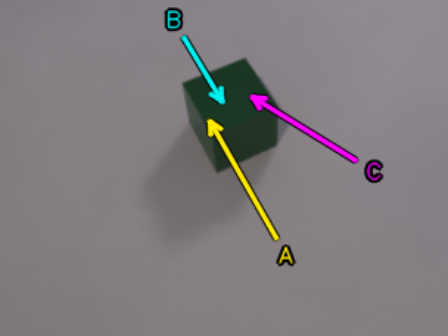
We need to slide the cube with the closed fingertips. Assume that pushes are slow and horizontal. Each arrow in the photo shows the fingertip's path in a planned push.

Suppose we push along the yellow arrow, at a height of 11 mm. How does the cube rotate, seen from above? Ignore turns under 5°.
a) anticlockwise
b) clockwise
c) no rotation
b
